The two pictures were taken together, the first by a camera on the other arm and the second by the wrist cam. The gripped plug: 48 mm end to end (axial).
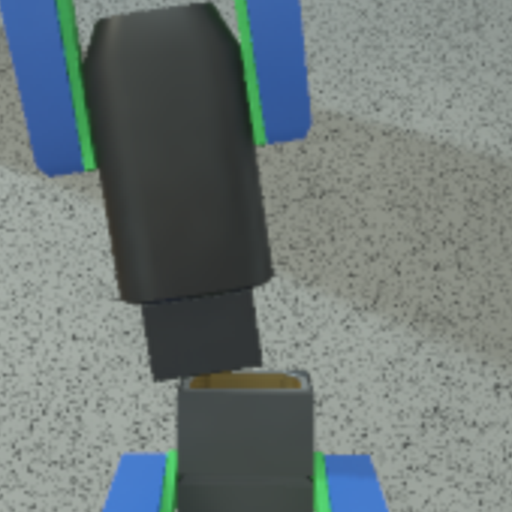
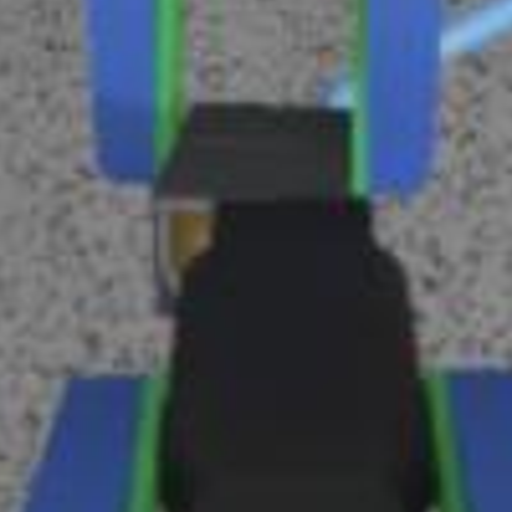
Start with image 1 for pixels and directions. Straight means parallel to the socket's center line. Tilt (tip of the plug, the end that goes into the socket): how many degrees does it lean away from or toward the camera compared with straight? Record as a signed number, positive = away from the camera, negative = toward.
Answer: 2°
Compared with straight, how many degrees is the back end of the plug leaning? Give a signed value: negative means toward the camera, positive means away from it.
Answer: -2°
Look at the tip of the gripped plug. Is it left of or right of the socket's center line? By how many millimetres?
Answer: left, 5 mm
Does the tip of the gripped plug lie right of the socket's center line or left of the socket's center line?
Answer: left
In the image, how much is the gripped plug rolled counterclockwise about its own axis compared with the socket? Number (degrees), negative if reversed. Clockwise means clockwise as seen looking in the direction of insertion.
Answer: 0
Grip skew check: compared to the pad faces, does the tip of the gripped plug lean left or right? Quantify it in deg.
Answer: 0°
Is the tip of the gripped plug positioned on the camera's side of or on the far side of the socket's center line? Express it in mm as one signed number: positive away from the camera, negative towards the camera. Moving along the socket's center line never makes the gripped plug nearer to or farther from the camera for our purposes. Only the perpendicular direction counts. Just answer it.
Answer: -3
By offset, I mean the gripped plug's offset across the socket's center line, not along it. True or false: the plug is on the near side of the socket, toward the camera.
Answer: True
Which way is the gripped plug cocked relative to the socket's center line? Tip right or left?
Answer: right
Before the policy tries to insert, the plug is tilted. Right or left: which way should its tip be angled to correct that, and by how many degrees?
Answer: Left, 8 degrees
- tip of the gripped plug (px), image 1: x=209, y=366
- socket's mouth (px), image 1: x=245, y=380
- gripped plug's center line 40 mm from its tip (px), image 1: x=164, y=75
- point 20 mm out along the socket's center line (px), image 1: x=245, y=238
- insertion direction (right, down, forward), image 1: [0.00, 0.99, 0.11]
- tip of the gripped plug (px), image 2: x=292, y=247
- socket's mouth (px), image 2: x=246, y=261
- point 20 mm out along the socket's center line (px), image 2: x=210, y=366
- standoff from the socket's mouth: 3 mm
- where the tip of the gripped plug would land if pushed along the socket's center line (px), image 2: x=296, y=234
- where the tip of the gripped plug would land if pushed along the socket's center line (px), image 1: x=209, y=384
